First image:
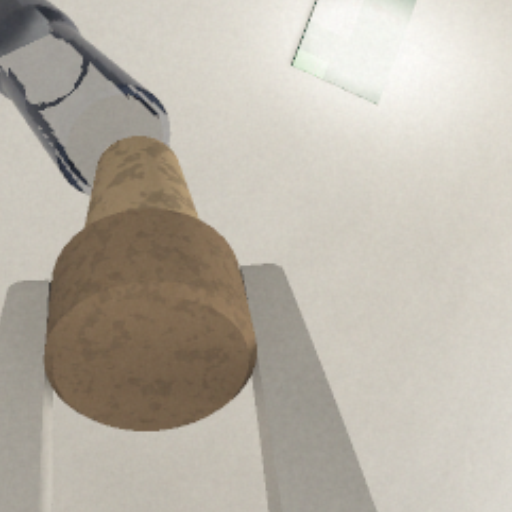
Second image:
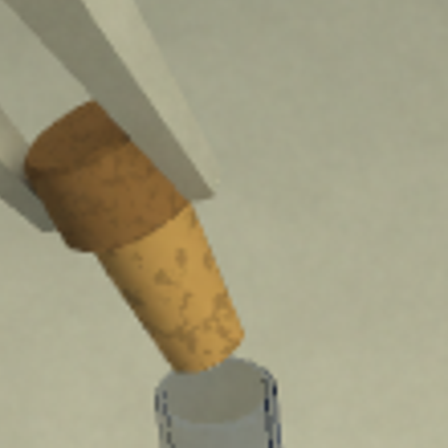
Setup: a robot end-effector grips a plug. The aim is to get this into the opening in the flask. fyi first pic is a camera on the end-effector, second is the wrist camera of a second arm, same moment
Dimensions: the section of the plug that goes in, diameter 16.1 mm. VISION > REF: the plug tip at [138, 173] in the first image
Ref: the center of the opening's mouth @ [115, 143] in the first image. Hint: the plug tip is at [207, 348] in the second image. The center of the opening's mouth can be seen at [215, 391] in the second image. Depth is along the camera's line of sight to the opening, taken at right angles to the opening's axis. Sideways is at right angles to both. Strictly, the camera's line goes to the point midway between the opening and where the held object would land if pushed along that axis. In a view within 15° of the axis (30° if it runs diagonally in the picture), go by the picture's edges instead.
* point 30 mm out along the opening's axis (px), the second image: [196, 232]
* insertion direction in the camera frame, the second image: [0.11, 0.75, 0.66]
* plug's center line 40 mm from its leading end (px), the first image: [151, 366]

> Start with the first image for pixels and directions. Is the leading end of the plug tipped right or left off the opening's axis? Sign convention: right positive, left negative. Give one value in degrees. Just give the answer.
18

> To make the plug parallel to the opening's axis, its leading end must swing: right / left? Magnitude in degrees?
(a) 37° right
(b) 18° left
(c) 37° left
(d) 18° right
b
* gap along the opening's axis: 9.3 mm
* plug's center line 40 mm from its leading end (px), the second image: [90, 130]
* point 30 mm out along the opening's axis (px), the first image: [200, 234]
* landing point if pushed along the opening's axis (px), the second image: [212, 395]
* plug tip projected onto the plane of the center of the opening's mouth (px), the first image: [116, 148]

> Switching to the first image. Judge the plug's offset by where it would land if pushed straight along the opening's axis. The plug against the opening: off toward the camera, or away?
away

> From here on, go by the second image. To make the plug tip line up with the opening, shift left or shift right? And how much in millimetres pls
right, 0.4 mm
